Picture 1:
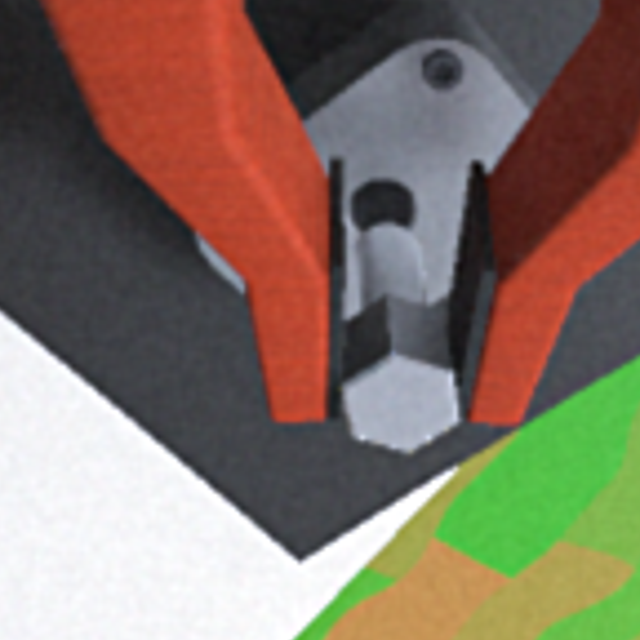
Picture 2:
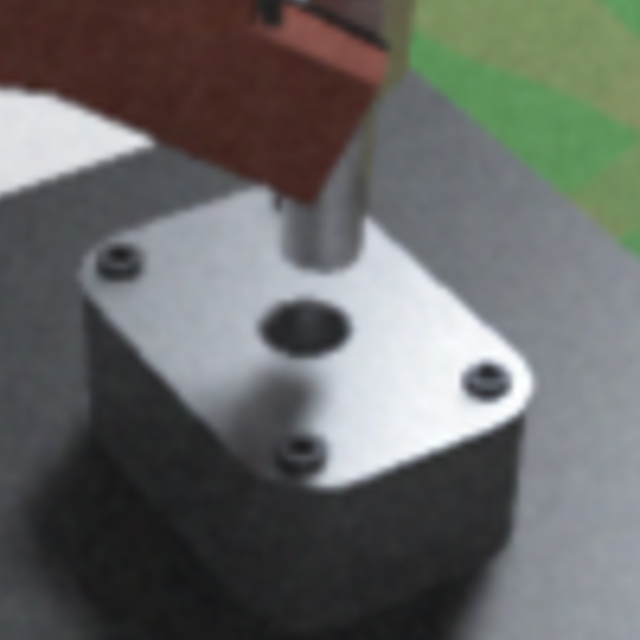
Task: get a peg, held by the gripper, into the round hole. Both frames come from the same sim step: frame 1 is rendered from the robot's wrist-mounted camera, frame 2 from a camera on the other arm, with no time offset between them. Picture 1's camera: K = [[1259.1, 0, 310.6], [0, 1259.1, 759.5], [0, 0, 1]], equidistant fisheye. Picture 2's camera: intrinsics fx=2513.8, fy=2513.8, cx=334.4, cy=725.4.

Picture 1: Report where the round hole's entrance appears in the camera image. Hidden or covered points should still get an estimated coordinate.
[381, 210]
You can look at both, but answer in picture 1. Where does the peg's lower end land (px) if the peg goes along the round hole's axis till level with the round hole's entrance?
[383, 219]
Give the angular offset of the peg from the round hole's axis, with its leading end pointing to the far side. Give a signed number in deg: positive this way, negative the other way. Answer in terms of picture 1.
-2.8
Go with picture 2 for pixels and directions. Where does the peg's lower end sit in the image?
[320, 248]
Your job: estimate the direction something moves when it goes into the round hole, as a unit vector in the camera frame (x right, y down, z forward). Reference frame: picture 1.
[0.00, -0.78, 0.63]
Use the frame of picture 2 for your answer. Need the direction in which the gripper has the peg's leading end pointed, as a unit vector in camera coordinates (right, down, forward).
[-0.07, 0.68, 0.73]
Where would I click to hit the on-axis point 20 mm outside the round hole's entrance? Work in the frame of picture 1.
[388, 277]
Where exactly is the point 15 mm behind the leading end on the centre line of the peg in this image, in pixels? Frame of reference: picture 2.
[330, 127]
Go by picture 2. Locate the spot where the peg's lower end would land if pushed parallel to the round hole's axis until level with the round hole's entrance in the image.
[318, 327]
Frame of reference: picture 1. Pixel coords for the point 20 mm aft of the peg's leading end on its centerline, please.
[394, 335]
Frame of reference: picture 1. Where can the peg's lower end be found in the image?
[386, 253]
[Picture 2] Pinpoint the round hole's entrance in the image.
[305, 328]
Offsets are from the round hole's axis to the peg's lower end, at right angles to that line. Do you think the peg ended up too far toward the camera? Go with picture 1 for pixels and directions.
No
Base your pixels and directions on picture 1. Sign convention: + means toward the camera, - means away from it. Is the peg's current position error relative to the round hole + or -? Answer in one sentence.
The error is -.
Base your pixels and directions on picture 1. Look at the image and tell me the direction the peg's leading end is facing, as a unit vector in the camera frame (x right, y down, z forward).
[0.00, -0.81, 0.59]
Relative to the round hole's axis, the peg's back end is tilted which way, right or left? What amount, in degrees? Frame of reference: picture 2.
2.8 degrees right
